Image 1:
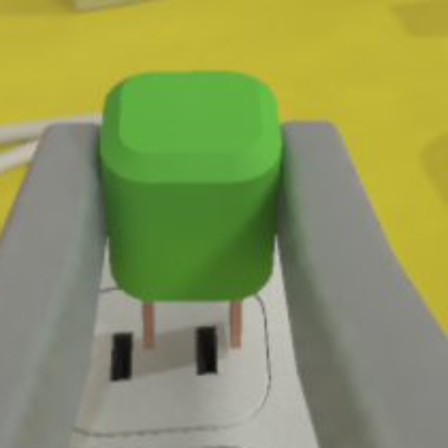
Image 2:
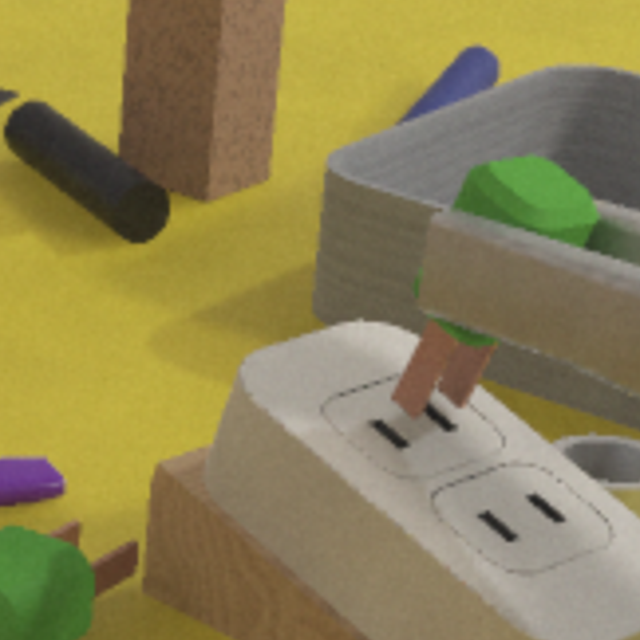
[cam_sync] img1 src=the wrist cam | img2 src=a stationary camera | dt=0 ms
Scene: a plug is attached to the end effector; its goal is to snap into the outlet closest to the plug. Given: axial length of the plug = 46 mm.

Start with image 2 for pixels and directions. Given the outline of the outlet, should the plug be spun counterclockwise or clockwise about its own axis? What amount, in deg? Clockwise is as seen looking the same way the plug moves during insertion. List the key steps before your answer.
Across its tip, its midline runs from [415, 393] to [439, 415]
Matched to the outlet, that would run from [415, 393] to [439, 415]
So it's rolled about 0°
Answer: 0 degrees
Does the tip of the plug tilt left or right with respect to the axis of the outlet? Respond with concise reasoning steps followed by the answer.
Tip at [427, 404]
30 mm back along its center line: [499, 262]
If it were straight, that would be at [484, 262]
The difference has a component of 14.3 px right
At about 5.87 px/mm, that's 14.3 / 5.87 = 2.4 mm
Its rear end leans asin(2.4 / 30) = 5° that way, so its tip points left
Answer: Left
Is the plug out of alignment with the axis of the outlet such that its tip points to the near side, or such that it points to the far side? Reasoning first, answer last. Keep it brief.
If it were straight, the plug would be seen about 58° from end-on
It's seen about 63° from end-on
Its rear end leans 63 - 58 = 5° to the far side, so its tip points to the near side
Answer: Near side
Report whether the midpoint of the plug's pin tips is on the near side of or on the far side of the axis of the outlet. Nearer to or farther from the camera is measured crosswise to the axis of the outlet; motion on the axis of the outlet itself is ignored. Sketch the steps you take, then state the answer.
Image 2: tip at [427, 404], outlet at [413, 425]
Image 1: tip at [192, 331], outlet at [164, 353]
Let g be the gap along the axis, d the offset away from image 2's camera, and s the offset to the right in image 2
s ≈ 0.7 mm
In image 2 it looks 4.3 mm out along the axis: 0.85 g + 0.53 d = 4.3
In image 1 it looks 4.8 mm across the axis (right is positive): 0.94 d + 0.35 s = 4.8
Solving: g = 2.0 mm, d = 4.8 mm
Answer: Far side
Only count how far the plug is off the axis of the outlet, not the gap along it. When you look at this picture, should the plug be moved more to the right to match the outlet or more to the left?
left
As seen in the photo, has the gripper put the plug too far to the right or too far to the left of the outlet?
It has put it too far to the right.
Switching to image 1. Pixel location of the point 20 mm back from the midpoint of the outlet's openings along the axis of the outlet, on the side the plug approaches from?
[145, 266]
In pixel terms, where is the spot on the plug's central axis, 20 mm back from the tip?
[191, 245]
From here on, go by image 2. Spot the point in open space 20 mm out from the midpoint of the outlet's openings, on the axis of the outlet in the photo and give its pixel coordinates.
[451, 332]
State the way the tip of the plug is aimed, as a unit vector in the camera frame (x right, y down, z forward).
[-0.35, 0.69, 0.63]
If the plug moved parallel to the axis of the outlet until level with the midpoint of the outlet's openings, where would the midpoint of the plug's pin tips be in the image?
[423, 413]
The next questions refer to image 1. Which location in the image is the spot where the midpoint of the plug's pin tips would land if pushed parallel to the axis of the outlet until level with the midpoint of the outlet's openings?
[193, 339]
